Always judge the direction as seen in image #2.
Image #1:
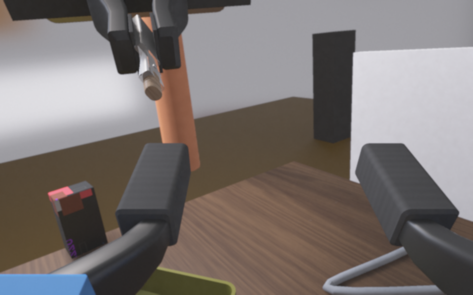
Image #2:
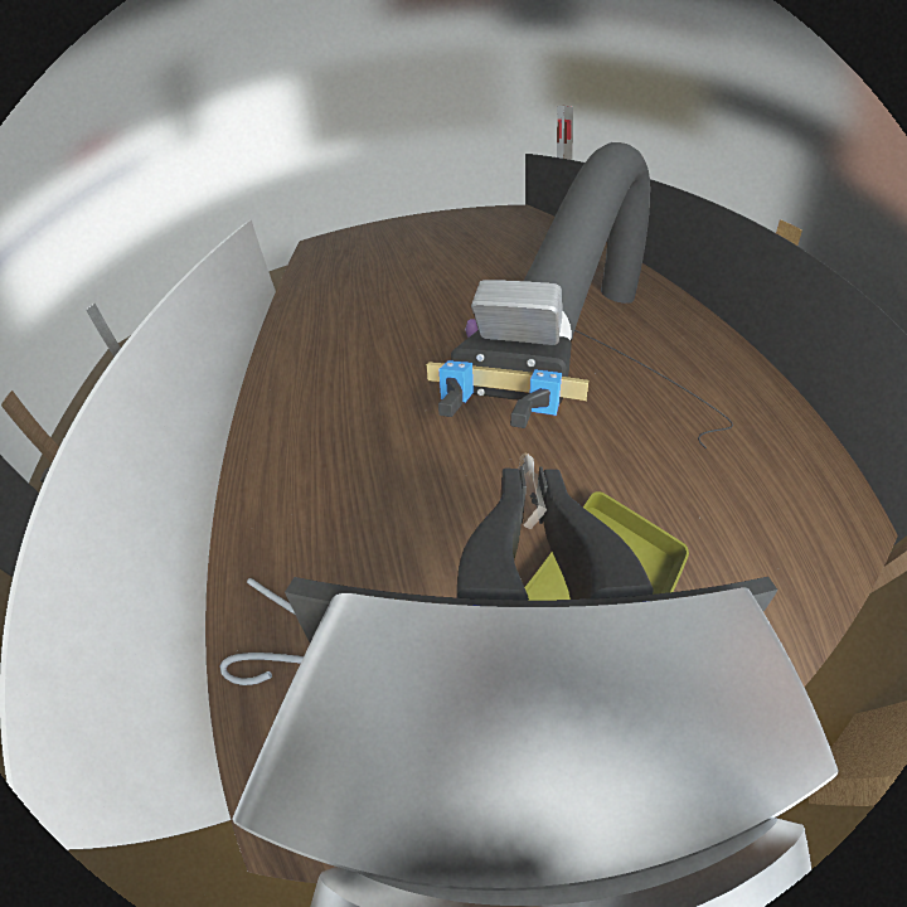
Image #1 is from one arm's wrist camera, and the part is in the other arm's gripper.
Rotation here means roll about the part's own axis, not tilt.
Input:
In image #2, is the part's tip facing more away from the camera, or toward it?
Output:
Away

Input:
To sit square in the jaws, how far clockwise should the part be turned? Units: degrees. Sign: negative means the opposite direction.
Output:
-29

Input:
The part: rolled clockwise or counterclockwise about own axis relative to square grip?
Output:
Clockwise
